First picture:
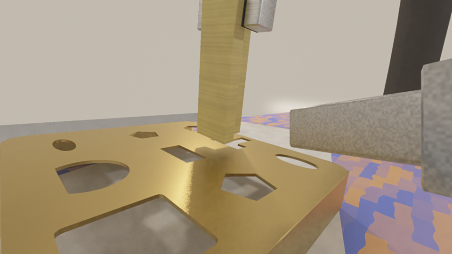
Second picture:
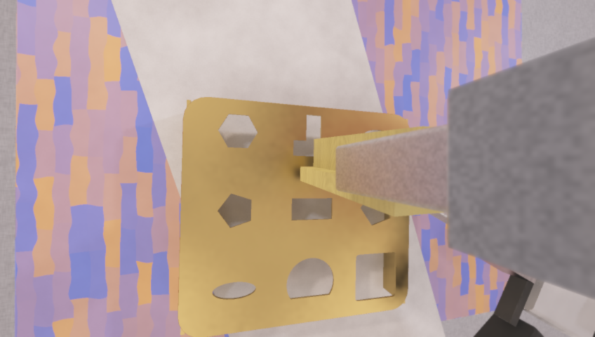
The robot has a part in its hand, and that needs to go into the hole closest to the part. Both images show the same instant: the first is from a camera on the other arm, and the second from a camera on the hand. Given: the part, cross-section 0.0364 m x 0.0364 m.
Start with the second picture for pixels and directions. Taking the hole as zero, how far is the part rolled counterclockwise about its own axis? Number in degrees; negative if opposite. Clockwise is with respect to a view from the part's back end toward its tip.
1
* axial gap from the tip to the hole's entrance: 11.4 mm
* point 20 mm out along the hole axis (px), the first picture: (237, 123)
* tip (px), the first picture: (223, 134)
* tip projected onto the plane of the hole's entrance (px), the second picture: (315, 160)
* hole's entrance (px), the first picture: (235, 141)
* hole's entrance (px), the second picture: (313, 135)
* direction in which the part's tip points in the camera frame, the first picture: [-0.08, 0.94, 0.32]
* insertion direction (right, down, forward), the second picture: [-0.24, 0.01, 0.97]
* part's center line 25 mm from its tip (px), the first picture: (225, 109)
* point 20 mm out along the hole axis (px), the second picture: (321, 132)
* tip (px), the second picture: (319, 159)
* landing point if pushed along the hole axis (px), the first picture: (222, 145)
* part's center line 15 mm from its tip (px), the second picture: (327, 160)

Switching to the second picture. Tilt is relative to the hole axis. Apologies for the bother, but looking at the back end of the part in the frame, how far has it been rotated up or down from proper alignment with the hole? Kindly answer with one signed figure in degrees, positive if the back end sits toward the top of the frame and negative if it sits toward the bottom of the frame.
-6°

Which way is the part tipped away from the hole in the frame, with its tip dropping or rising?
rising
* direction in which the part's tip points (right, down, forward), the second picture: [-0.31, -0.07, 0.95]

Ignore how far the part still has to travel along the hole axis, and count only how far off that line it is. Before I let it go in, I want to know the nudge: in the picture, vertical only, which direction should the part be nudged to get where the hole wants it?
Up

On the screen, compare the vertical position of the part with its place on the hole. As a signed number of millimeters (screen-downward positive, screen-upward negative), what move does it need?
-22.8 mm

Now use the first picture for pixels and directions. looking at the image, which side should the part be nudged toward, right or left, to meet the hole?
right

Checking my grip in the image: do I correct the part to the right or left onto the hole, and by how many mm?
Right, 13.3 mm
